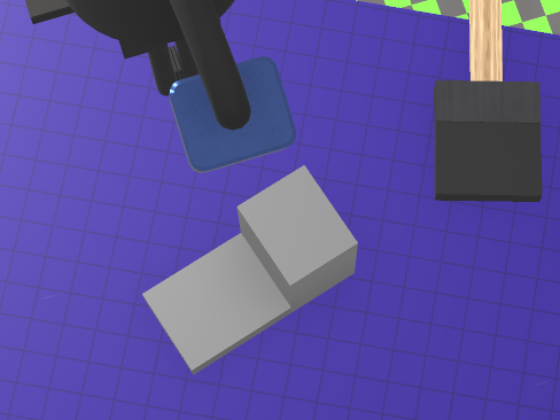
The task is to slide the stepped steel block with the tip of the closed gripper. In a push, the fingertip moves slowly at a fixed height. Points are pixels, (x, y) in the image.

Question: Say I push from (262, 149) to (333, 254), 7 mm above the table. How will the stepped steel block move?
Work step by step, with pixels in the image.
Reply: In the image, it goes mostly down.
The center of mass is at (278, 256). Projected to the push's height, it's at (278, 264).
The push's line passes right of the center of mass.
Pushing down, right of the center of mass, turns it clockwise.
Answer: It slides, and turns clockwise by about 35° (seen from above).
